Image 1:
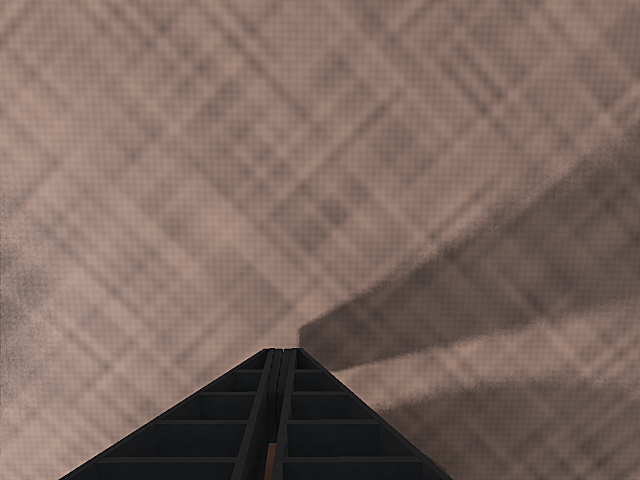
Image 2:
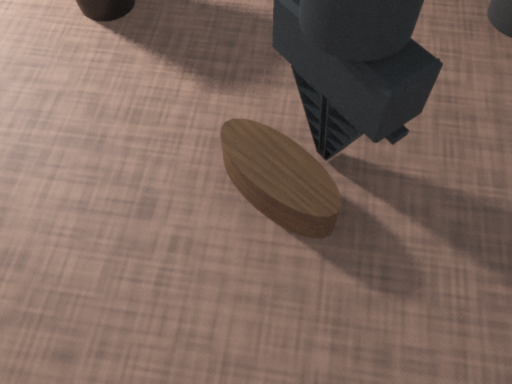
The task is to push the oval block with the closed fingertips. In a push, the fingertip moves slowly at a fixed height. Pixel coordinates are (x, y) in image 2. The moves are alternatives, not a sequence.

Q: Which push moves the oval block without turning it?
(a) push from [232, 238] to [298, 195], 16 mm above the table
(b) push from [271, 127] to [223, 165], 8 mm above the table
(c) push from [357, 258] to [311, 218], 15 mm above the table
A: (c)

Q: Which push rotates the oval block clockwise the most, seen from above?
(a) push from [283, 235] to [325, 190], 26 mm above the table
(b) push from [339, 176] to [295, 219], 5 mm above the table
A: (b)

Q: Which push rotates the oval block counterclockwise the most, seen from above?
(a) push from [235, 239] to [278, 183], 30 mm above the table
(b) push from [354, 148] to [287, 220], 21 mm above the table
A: (a)
